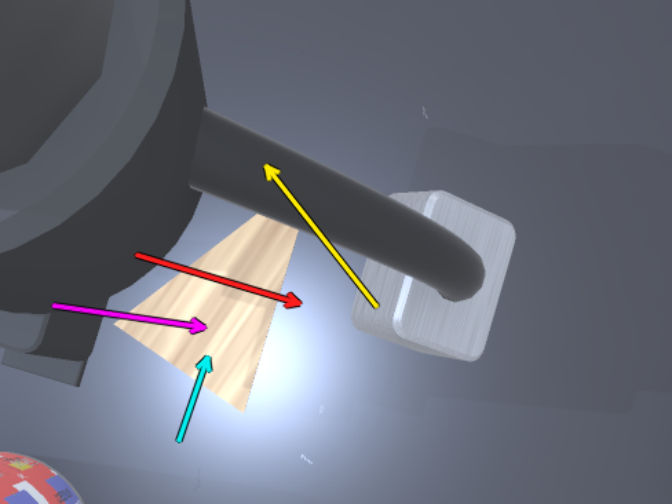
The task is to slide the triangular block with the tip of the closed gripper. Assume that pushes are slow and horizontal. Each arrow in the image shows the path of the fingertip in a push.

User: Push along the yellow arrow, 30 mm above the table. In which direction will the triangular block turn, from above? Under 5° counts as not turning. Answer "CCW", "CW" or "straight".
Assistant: CCW
